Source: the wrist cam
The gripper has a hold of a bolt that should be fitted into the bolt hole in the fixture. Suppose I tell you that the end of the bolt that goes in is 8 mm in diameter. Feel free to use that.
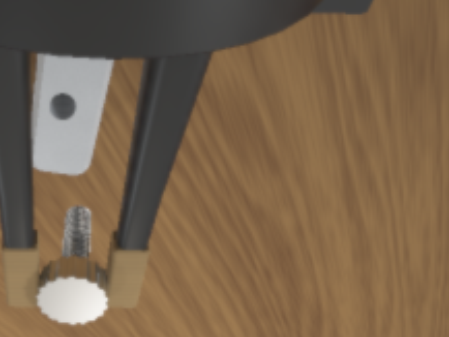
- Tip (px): (78, 215)
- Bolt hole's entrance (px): (62, 106)
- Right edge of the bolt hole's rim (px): (76, 106)
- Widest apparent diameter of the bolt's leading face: 25 px
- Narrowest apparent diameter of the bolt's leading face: 20 px
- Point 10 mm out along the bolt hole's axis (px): (62, 123)
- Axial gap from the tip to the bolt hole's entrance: 38.7 mm
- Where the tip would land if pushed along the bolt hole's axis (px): (77, 142)
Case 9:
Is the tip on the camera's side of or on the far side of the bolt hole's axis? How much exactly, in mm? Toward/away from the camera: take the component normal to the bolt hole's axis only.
Far side, 12.7 mm
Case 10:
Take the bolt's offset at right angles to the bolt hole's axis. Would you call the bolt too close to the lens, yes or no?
No
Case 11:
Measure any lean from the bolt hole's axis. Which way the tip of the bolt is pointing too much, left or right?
It points too much to the right.
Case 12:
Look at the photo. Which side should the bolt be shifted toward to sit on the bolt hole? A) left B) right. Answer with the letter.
A
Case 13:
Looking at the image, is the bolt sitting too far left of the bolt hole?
No
